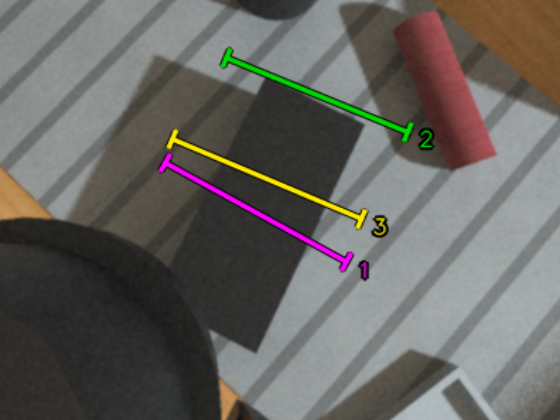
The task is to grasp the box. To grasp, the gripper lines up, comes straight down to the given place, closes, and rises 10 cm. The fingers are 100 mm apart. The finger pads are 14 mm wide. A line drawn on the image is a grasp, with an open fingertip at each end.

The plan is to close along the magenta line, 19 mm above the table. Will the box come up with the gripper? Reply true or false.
true
